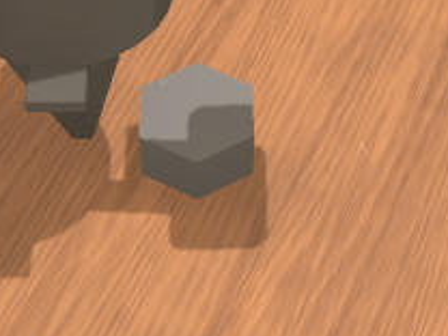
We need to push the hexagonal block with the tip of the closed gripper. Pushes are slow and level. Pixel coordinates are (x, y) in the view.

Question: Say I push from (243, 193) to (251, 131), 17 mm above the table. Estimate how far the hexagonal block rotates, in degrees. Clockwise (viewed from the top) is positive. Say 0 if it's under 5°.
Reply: -30
